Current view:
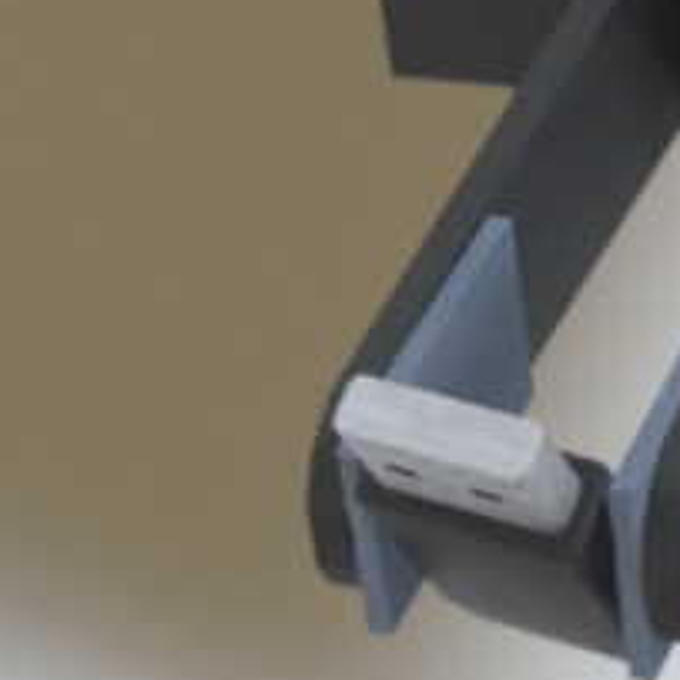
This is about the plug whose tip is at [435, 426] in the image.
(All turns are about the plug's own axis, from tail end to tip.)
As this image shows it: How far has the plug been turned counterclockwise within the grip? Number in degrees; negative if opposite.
-7
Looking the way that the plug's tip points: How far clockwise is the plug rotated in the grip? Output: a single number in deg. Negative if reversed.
-7
